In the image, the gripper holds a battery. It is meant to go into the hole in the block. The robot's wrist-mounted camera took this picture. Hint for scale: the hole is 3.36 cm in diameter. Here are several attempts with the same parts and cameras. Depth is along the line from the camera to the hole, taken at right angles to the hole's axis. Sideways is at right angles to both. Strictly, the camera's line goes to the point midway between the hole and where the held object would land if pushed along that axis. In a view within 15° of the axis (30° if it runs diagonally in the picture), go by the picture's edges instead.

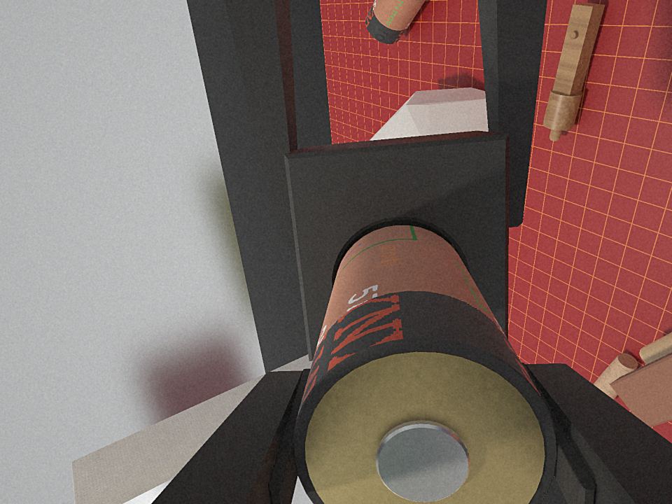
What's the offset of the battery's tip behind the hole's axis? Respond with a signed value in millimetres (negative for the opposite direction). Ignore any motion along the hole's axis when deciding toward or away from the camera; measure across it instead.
0.0
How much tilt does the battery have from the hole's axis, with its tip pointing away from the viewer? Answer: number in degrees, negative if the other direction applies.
0
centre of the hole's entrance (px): (400, 284)
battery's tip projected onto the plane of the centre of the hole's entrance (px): (400, 284)
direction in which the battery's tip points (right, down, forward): [0.09, -0.27, 0.96]
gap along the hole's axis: 3.3 mm

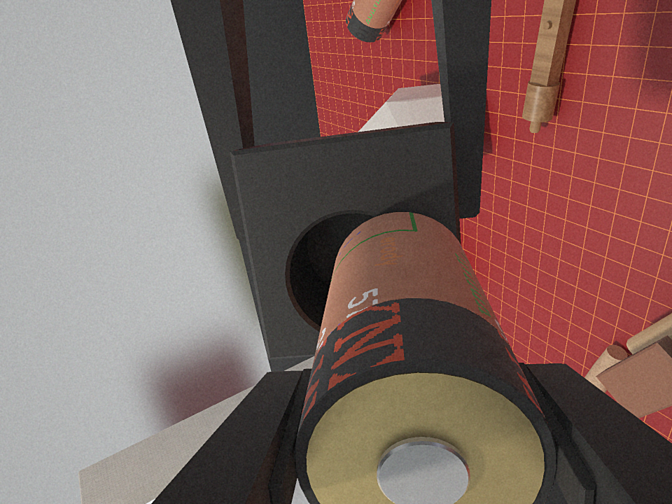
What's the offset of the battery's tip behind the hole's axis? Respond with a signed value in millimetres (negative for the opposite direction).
-1.7
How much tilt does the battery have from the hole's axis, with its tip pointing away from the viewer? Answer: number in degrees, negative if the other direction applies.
-5
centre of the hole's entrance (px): (353, 278)
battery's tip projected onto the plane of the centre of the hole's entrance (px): (399, 273)
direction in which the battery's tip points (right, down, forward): [0.08, -0.36, 0.93]
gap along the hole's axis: 1.5 mm

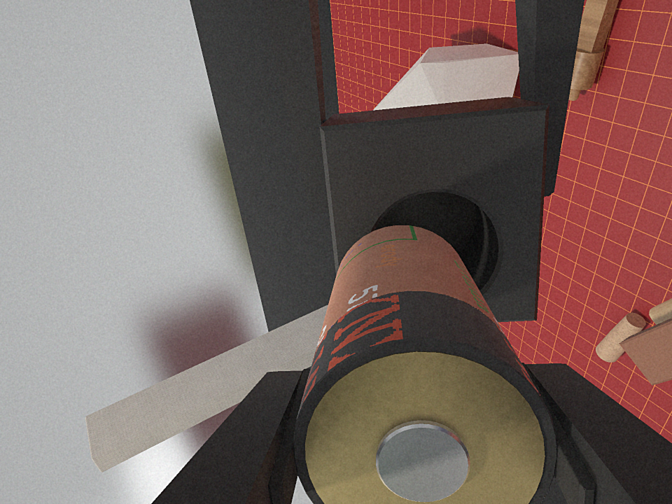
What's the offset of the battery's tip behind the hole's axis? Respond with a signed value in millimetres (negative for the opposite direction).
3.8
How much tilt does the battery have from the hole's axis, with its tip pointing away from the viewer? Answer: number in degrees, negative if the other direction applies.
5
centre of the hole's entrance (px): (433, 255)
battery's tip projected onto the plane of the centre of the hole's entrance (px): (399, 274)
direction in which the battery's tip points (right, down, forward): [0.09, -0.27, 0.96]
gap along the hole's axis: 8.6 mm

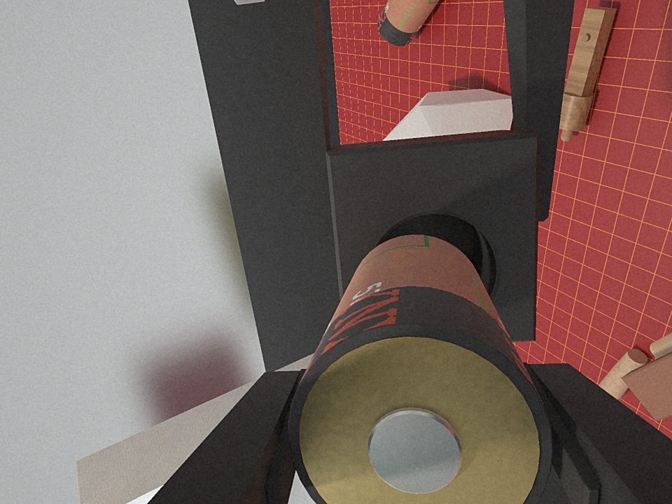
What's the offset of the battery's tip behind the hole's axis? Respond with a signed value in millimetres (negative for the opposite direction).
0.9
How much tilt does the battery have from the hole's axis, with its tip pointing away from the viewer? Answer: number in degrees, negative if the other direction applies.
5
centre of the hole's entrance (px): (434, 275)
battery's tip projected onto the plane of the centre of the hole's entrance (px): (412, 283)
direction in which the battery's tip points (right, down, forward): [0.17, -0.21, 0.96]
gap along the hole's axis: 11.1 mm

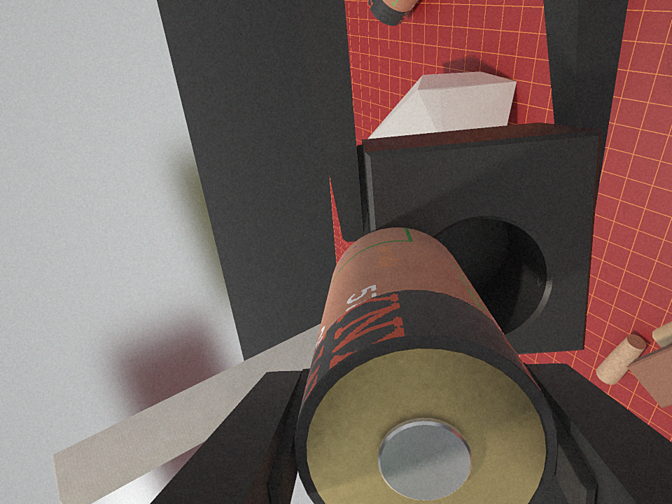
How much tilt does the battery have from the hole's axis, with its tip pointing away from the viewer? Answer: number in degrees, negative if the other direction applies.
4
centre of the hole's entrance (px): (480, 284)
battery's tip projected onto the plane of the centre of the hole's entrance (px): (395, 289)
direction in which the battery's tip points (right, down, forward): [0.07, -0.26, 0.96]
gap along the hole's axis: 1.1 mm
